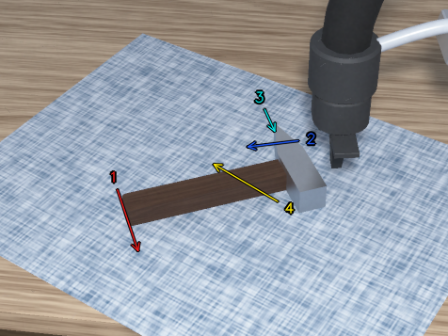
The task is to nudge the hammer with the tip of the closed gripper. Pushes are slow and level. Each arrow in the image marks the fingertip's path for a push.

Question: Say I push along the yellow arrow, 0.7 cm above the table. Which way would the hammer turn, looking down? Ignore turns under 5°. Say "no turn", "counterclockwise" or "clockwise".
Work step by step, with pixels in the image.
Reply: The push goes from (277, 201) to (214, 164).
In the image, it goes mostly left.
The center of mass is at (288, 173). Projected to the push's height, it's at (287, 178).
The push's line passes below the center of mass.
Pushing left, below the center of mass, turns it clockwise.
Answer: clockwise
